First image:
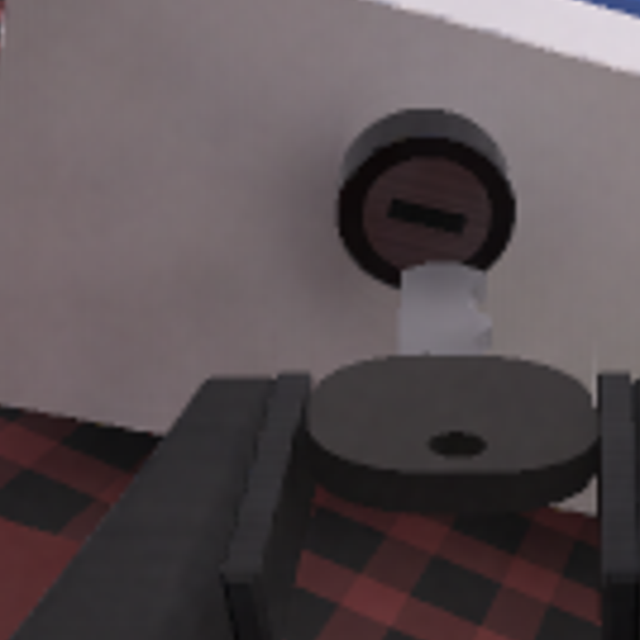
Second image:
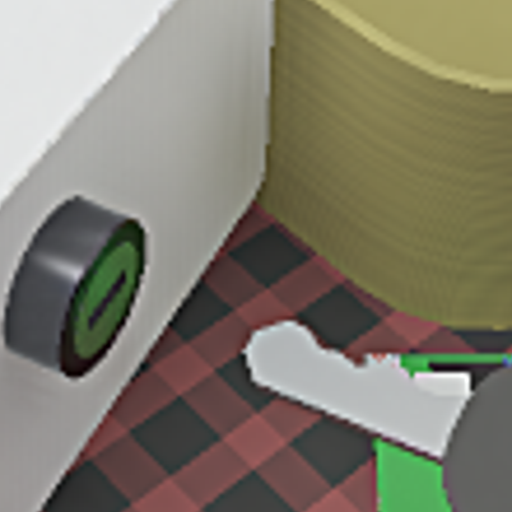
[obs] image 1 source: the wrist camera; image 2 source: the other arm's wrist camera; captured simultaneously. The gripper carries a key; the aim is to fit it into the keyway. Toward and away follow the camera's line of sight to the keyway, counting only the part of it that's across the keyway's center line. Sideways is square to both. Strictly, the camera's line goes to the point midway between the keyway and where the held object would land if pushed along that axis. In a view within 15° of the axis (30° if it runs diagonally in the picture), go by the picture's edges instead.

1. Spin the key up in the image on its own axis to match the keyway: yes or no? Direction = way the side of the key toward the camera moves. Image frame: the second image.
Yes

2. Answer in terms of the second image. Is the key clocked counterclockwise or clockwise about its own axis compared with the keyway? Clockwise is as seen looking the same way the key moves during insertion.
Counterclockwise

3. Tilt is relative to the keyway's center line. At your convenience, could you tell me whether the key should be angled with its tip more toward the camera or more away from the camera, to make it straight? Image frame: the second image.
Toward

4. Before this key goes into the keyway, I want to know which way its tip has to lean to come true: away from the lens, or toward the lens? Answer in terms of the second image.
Toward the lens

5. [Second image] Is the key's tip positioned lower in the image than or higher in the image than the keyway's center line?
Higher

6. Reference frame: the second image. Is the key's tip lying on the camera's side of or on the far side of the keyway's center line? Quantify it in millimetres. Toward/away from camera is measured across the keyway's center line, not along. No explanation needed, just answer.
Camera's side, 2.2 mm

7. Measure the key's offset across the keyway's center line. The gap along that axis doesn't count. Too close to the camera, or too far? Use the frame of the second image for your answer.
Too close.

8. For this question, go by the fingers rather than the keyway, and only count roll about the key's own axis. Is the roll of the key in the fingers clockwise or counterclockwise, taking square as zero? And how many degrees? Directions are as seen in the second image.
Clockwise, 3 degrees
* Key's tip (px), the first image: (443, 272)
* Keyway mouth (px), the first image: (427, 216)
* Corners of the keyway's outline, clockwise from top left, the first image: (392, 197), (468, 215), (461, 235), (386, 217)
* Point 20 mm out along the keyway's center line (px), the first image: (436, 299)
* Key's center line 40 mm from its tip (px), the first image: (455, 449)
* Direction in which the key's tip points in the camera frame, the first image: [-0.11, -0.29, 0.95]
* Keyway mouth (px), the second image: (106, 299)
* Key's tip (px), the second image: (251, 345)
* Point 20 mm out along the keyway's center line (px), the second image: (256, 363)
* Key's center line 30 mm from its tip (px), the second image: (494, 442)
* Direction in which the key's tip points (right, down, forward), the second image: [-0.86, -0.23, 0.45]
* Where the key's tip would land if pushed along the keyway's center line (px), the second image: (106, 284)
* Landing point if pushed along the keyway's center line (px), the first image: (434, 195)
